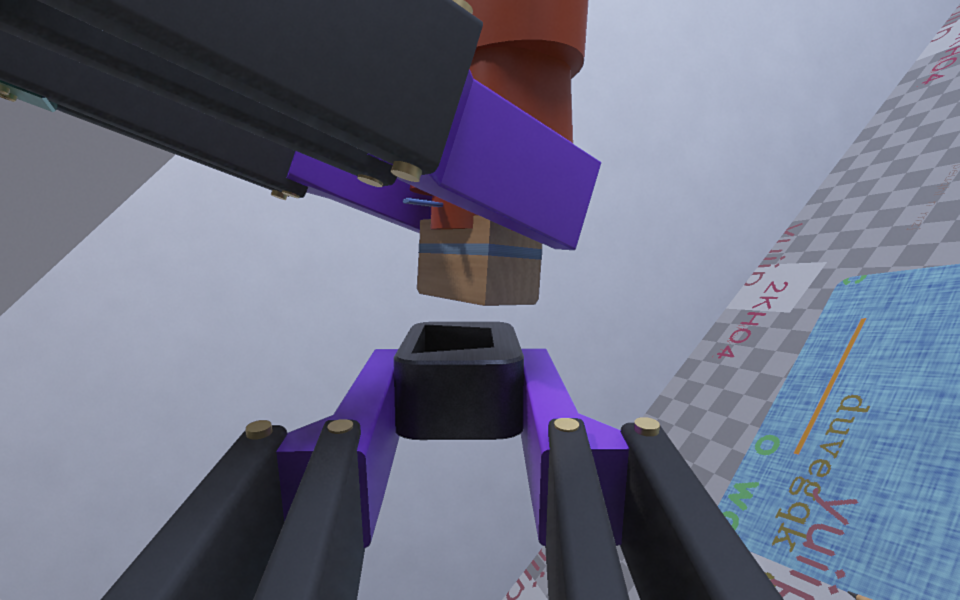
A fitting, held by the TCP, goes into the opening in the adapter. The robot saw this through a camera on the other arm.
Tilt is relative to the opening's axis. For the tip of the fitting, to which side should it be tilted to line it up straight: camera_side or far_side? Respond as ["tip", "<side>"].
["tip", "far_side"]
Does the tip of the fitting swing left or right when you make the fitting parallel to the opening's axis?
Right
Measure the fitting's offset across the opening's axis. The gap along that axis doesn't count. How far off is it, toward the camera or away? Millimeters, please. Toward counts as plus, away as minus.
+4.7 mm
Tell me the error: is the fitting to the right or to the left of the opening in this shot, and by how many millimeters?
To the right, 6.7 millimeters
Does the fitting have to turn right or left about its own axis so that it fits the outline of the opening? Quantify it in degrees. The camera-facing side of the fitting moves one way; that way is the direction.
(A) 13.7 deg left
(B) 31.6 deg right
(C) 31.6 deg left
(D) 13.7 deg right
C
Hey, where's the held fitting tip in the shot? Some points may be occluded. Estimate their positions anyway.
[480, 300]
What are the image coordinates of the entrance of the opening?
[455, 337]
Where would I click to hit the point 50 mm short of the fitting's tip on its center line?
[491, 110]
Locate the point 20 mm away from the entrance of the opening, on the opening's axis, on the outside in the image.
[455, 265]
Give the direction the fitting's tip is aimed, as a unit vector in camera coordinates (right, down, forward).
[-0.06, 1.00, 0.06]
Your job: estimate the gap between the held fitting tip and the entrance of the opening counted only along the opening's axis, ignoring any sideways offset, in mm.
11.1 mm
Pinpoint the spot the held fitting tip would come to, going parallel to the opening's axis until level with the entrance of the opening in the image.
[480, 340]
